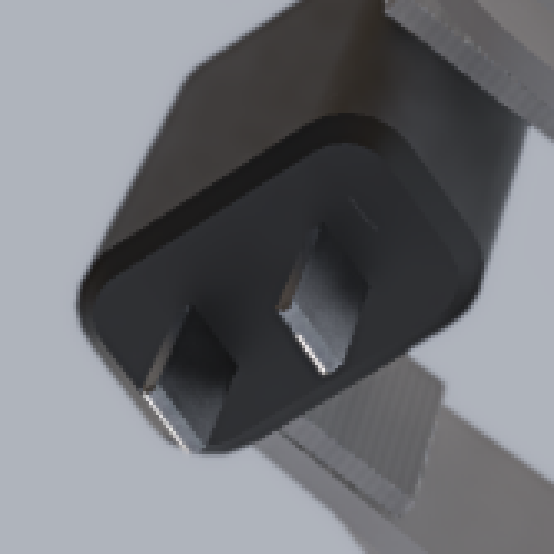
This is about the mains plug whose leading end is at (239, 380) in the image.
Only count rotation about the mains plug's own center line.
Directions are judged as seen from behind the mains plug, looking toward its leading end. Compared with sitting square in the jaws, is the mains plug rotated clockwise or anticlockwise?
Anticlockwise

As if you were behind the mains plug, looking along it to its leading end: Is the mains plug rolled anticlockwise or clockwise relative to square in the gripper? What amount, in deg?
Anticlockwise, 16.8°

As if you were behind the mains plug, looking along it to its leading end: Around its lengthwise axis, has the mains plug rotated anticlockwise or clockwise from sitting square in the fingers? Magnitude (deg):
Anticlockwise, 16.8°

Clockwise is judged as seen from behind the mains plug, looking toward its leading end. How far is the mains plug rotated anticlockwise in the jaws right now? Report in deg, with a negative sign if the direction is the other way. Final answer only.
16.8
